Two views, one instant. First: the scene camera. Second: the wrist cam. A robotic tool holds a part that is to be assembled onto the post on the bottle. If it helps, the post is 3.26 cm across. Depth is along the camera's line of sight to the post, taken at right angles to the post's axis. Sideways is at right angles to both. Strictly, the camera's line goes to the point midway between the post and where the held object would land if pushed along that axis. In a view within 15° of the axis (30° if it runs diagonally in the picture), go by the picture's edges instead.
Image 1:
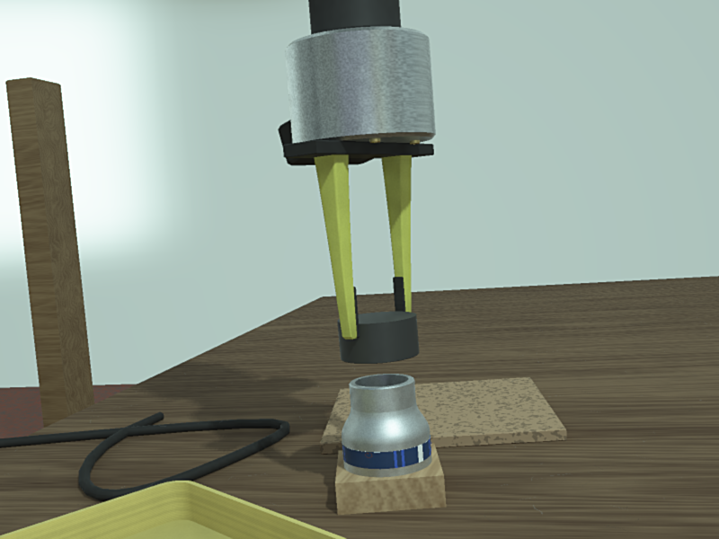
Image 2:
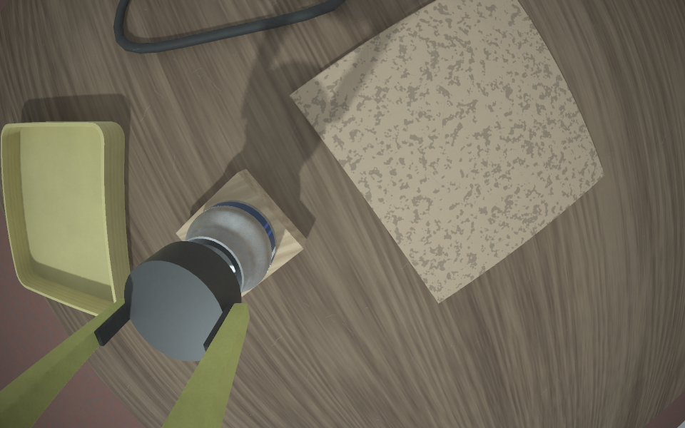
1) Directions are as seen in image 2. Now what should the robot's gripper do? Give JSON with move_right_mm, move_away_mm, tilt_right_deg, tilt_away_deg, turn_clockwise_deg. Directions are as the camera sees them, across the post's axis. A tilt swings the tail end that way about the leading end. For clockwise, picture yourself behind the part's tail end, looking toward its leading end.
{"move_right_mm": 0.0, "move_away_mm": -0.7, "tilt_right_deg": 0, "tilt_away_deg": 0, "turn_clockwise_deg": 0}
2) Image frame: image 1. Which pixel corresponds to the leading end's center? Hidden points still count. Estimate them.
(379, 355)
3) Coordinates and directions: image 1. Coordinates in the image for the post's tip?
(381, 380)
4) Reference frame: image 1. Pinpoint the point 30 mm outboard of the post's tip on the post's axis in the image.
(377, 320)
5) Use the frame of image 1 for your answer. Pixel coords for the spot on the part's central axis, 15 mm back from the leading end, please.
(377, 325)
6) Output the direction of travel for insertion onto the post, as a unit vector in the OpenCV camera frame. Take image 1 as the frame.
[0.08, 0.99, 0.08]
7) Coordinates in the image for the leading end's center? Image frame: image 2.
(193, 289)
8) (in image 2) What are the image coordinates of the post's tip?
(206, 274)
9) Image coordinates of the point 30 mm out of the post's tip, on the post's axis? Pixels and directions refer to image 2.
(174, 311)
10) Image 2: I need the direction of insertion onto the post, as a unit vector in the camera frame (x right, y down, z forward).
[0.00, -0.25, 0.97]
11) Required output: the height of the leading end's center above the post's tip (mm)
12.6 mm
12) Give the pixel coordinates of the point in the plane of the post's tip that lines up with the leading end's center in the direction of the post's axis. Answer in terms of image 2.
(205, 275)
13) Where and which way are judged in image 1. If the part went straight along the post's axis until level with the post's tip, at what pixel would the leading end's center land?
(381, 380)
